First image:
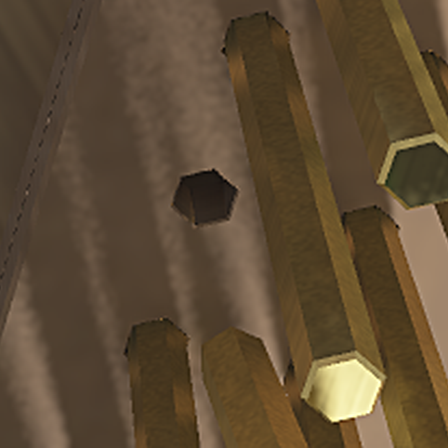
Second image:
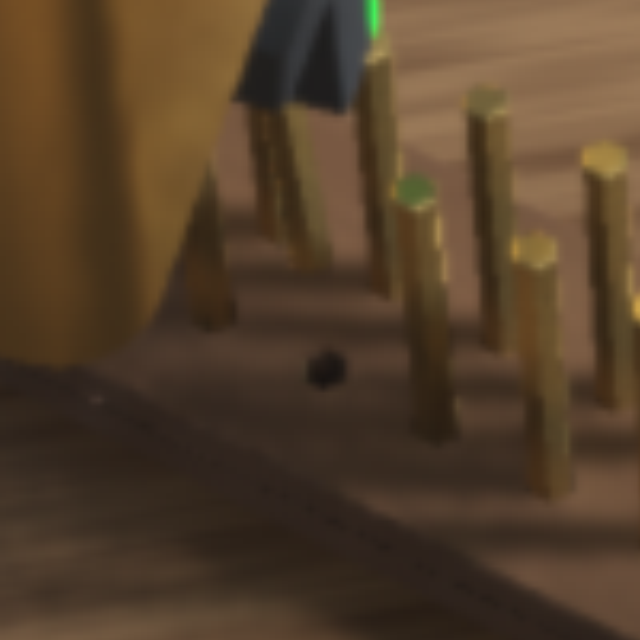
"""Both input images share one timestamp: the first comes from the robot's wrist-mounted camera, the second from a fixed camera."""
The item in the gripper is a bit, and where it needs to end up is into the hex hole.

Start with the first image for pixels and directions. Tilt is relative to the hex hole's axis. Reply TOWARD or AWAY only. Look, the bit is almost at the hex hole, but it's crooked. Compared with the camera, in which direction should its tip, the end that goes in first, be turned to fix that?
TOWARD

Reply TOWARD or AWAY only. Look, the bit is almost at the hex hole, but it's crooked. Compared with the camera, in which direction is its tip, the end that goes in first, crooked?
AWAY

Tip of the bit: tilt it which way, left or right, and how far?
7° to the right

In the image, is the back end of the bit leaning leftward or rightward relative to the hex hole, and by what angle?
Rightward, 7°

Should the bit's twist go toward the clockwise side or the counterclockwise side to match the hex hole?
clockwise

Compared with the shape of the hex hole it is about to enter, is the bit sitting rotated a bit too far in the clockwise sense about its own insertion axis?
No
